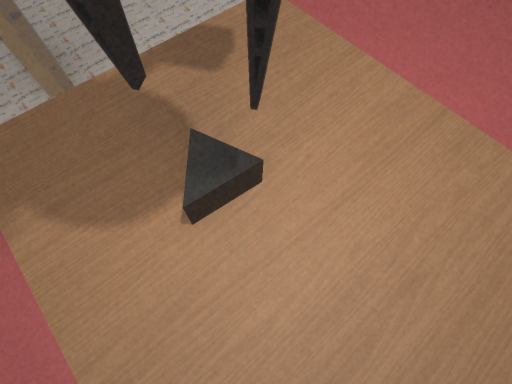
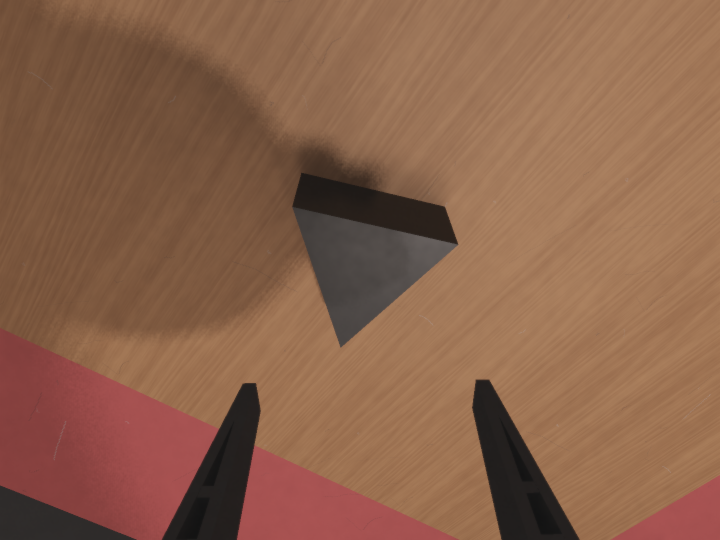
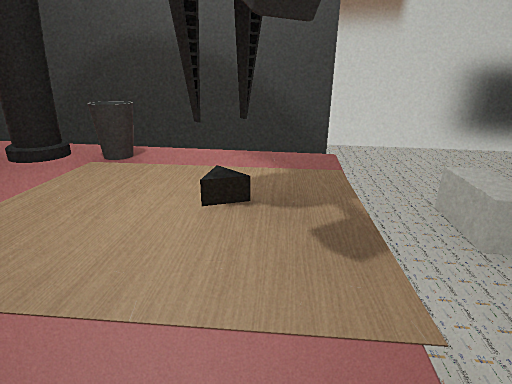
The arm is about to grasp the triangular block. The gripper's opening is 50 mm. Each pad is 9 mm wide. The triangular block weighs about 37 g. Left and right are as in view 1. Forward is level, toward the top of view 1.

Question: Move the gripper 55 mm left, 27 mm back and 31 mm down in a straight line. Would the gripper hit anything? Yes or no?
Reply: No
